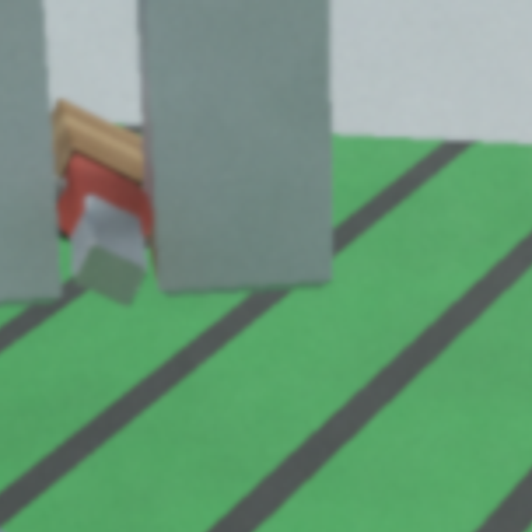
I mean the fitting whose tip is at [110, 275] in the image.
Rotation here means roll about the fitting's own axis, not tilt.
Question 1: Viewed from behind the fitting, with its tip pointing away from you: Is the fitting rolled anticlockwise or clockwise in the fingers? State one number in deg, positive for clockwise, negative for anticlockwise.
-29.2

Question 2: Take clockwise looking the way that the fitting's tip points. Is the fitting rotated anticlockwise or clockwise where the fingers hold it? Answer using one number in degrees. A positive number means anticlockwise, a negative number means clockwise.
29.2

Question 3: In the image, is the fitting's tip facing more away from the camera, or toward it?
toward

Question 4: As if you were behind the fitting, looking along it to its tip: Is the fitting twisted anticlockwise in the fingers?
yes

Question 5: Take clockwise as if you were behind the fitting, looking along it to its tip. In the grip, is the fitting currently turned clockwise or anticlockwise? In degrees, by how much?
29.2° anticlockwise
